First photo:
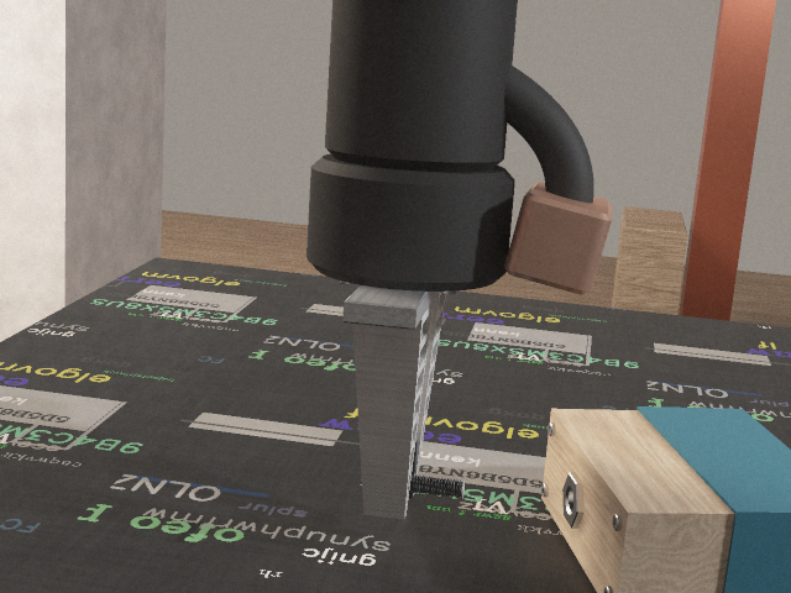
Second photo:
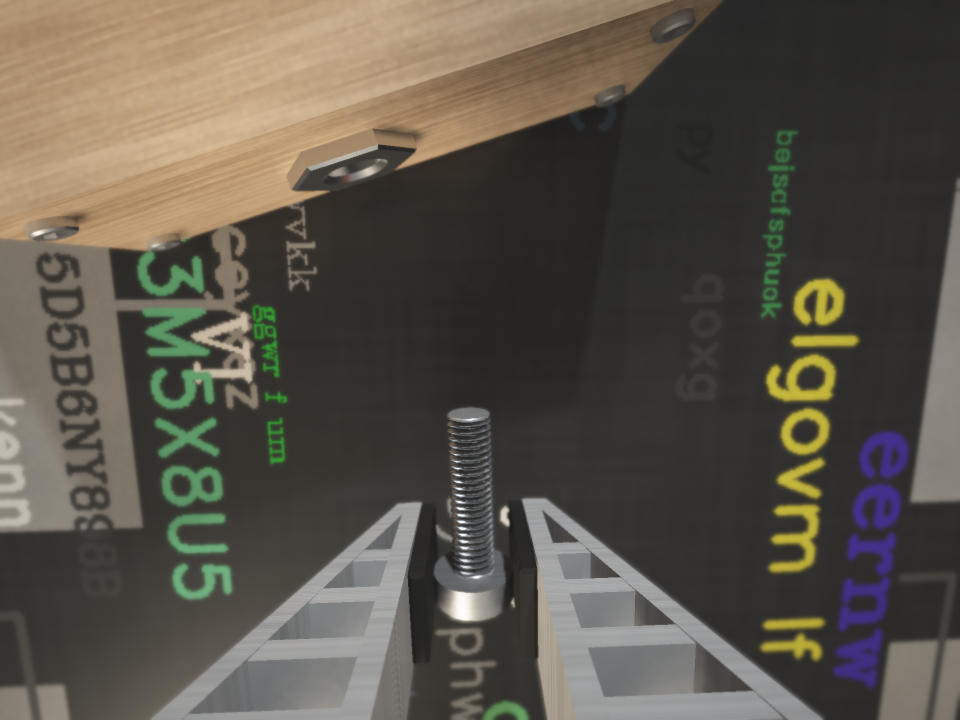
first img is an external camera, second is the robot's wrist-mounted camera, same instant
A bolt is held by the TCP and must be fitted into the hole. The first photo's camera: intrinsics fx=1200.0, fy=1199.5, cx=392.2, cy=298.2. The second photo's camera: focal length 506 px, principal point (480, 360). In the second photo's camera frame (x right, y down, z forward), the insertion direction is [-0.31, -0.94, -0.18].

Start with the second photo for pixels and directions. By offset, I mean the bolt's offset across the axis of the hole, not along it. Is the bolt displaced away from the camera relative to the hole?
No

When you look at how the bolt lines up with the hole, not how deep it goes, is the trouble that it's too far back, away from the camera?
No

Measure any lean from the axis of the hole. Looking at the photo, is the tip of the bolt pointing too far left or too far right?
It's pointing too far right.

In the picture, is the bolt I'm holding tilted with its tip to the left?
No

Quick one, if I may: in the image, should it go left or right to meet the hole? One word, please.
left
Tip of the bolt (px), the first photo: (463, 489)
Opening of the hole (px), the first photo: (569, 500)
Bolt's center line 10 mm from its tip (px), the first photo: (431, 485)
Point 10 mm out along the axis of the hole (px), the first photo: (538, 499)
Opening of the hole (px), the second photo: (355, 172)
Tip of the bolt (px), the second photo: (468, 413)
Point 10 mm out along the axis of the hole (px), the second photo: (381, 245)
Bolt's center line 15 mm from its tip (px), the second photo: (471, 516)
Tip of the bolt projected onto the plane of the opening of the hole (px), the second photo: (380, 153)
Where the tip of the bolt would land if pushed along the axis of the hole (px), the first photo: (574, 490)

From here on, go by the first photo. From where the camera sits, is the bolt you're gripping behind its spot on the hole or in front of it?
In front
